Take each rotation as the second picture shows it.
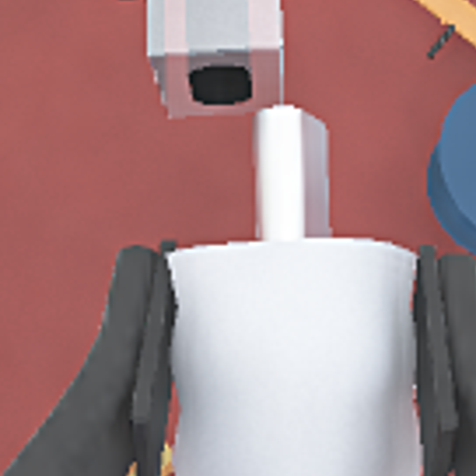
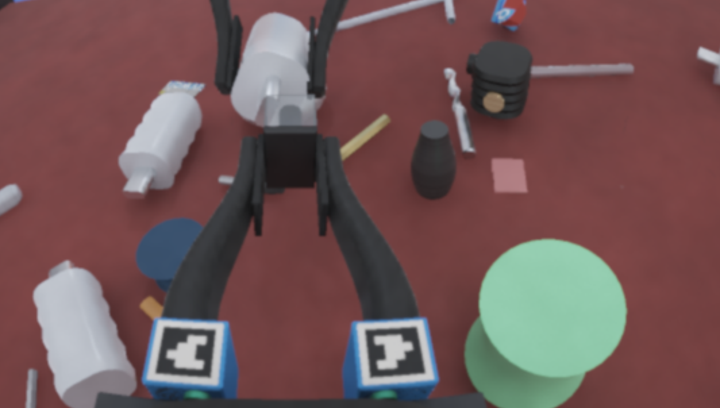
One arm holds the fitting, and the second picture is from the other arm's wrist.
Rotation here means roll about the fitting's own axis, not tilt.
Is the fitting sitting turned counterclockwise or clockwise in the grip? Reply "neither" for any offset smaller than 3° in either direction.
Clockwise
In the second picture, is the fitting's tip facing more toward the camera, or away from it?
Toward
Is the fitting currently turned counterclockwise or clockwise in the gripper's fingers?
Clockwise
